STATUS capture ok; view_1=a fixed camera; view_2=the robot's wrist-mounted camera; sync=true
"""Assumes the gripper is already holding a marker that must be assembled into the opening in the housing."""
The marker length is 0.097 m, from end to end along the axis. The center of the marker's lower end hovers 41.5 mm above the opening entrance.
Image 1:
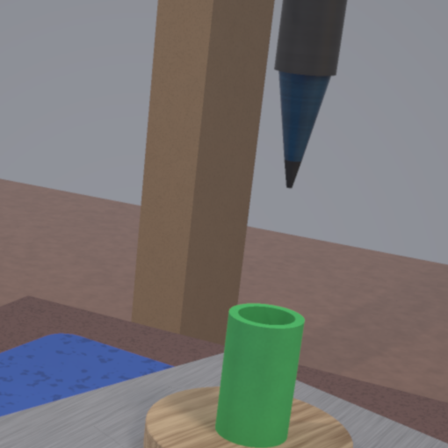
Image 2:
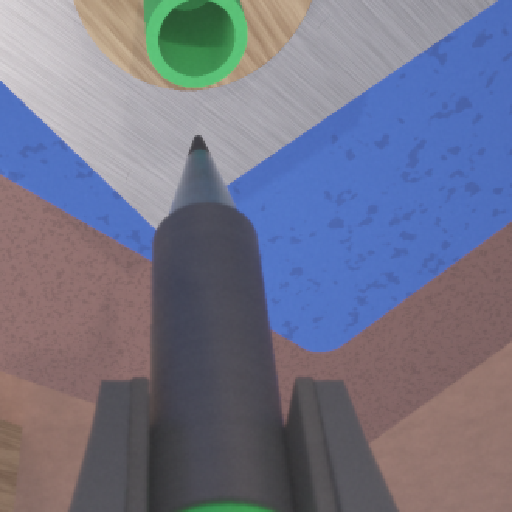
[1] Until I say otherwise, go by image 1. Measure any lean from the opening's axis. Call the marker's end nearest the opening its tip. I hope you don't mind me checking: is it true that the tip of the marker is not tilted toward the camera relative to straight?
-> Yes
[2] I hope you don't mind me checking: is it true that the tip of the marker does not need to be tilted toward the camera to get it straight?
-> No
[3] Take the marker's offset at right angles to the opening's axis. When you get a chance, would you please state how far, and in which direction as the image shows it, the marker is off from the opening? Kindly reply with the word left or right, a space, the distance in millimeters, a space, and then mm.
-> right 2 mm
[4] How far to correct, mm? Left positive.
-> 2 mm
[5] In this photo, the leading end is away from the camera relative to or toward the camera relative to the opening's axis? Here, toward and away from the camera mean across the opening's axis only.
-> toward
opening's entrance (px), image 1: (266, 315)
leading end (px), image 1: (289, 187)
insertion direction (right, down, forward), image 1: [-0.08, 0.94, 0.32]
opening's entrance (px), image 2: (196, 39)
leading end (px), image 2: (198, 138)
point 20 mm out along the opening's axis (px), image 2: (203, 80)
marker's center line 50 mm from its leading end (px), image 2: (209, 314)
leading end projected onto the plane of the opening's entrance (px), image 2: (184, 43)
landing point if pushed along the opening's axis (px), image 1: (271, 318)
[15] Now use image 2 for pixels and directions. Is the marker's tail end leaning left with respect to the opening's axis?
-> yes
